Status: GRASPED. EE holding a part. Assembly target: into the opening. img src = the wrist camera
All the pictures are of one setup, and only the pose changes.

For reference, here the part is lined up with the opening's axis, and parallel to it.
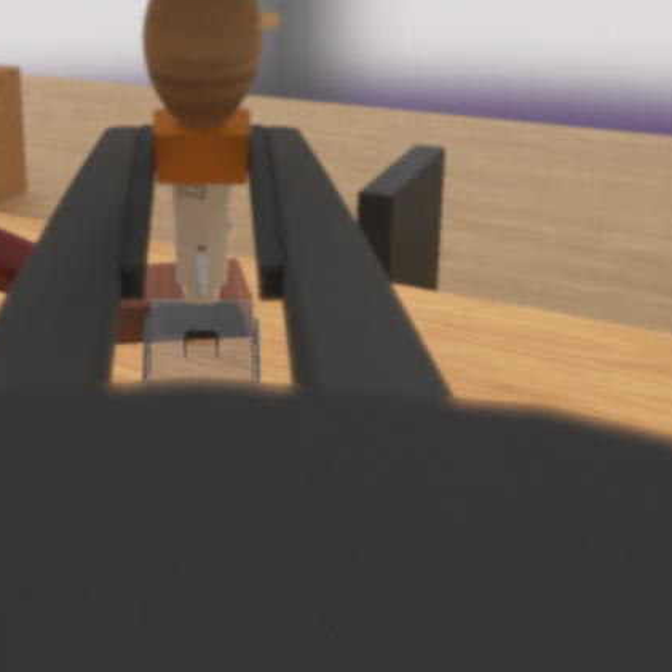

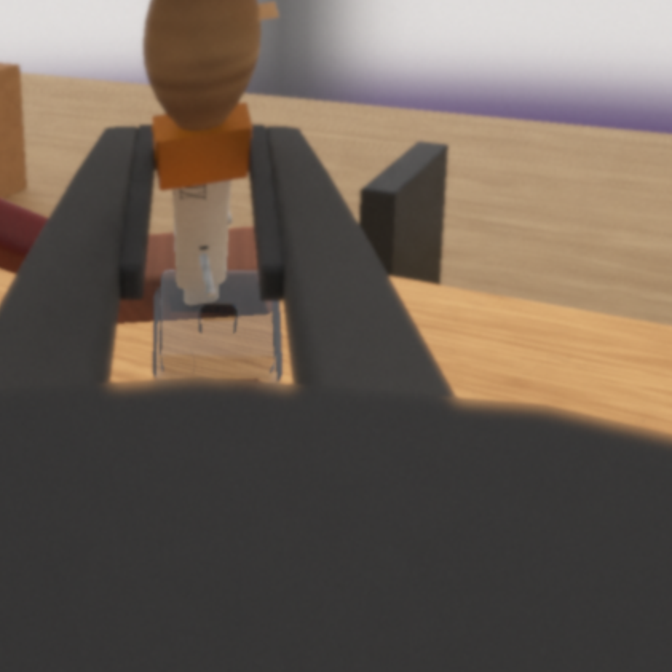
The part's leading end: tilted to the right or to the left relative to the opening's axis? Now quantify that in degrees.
0°
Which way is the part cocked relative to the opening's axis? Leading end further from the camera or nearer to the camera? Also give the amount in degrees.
0°

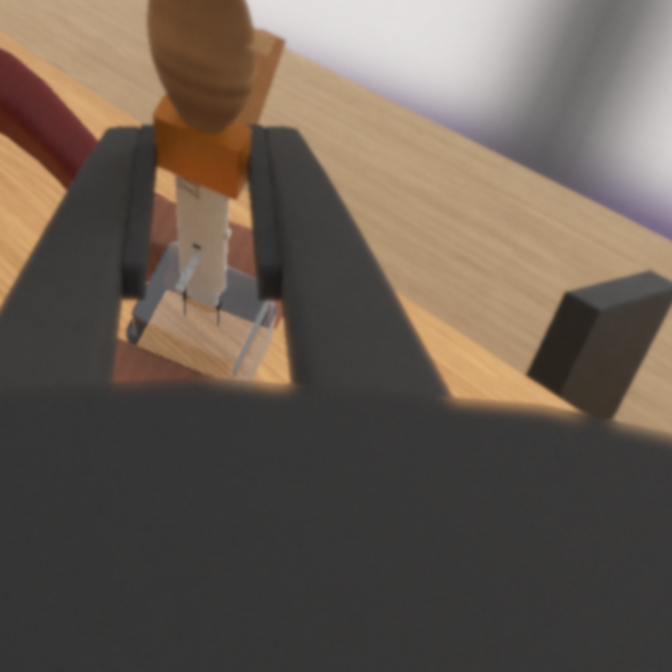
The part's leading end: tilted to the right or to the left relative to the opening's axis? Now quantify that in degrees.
0°
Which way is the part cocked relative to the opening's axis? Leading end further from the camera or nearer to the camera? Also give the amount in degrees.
0°

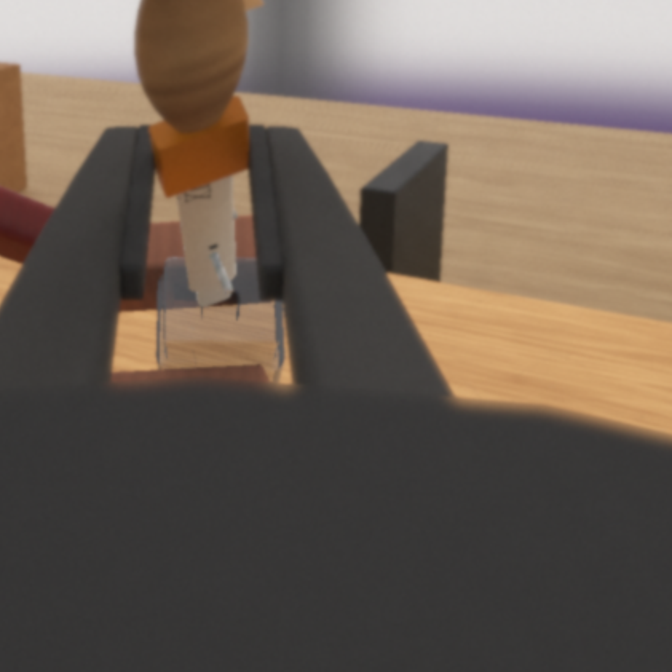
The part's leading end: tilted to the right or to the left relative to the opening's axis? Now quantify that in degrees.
right, 3°
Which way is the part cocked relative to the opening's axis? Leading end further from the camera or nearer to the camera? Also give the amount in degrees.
0°
